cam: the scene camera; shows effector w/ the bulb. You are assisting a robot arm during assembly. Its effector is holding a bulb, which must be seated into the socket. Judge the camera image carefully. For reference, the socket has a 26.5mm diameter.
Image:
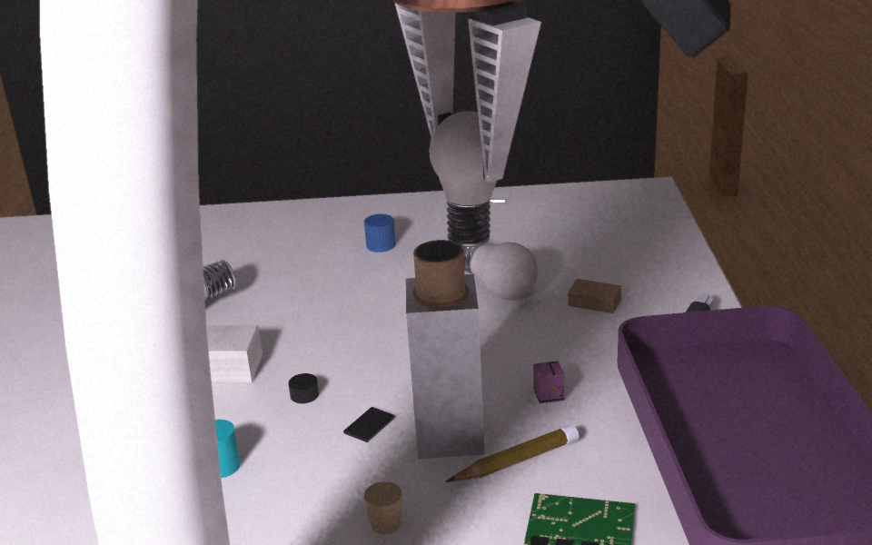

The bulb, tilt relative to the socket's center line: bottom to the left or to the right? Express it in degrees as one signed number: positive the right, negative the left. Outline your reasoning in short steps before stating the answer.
Bottom at (468, 238)
50 mm back along its center line: (468, 158)
If it were straight, that would be at (465, 160)
The difference has a component of 3.6 px to the right
At about 1.75 px/mm, that's 3.6 / 1.75 = 2.1 mm
Its tail end leans asin(2.1 / 50) = 2° that way, so its bottom points to the left
Final answer: -2
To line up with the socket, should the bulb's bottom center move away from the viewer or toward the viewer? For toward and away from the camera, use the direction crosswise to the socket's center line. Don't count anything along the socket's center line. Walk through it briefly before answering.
Bottom at (468, 238), socket at (438, 250)
Gap along the axis ≈ 1.2 mm
Pushed straight in, it lands at (468, 240)
Its miss has a component of 8.6 px away from the viewer
Scale that way ≈ 0.78 px/mm
Offset = 8.6 / 0.78 = 11.0 mm
Final answer: Toward
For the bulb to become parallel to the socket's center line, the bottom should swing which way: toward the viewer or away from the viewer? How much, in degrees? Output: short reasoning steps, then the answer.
Bottom at (468, 238)
50 mm back along its center line: (468, 158)
If it were straight, that would be at (465, 160)
The difference has a component of 2.7 px away from the viewer
At about 0.68 px/mm, that's 2.7 / 0.68 = 4.0 mm
Its tail end leans asin(4.0 / 50) = 5° that way, so its bottom points toward the viewer
Final answer: Away, 5°
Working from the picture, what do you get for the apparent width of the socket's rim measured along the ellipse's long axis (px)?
45 px
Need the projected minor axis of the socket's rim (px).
21 px
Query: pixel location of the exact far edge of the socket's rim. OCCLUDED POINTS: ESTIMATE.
(438, 240)
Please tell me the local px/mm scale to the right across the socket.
1.7
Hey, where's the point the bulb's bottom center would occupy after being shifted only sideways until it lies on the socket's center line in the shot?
(438, 249)
